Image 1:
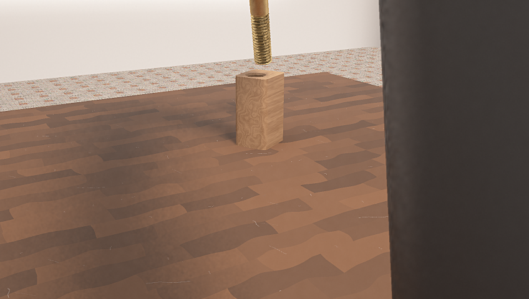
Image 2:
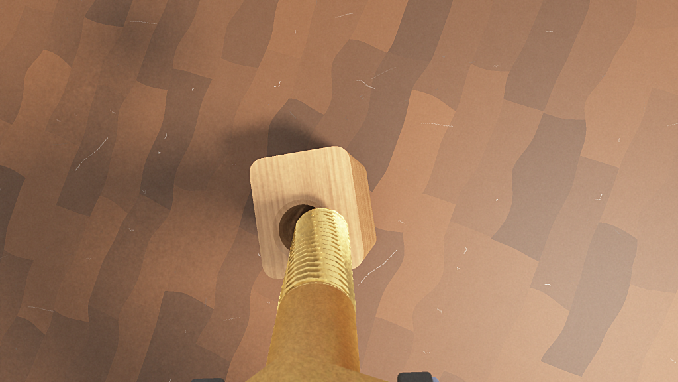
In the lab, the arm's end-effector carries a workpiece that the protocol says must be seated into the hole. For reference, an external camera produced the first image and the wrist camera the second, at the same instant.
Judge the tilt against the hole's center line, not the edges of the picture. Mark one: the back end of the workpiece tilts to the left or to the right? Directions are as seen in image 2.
right
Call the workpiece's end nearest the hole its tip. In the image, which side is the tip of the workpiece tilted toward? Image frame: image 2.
Left
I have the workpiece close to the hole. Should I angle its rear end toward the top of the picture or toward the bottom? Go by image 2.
Top
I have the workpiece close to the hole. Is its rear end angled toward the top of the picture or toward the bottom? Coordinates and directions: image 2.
Bottom
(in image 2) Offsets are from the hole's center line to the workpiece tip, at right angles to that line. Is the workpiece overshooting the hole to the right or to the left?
right
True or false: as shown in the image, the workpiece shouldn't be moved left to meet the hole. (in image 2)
False
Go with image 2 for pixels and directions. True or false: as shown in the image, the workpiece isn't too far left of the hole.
True
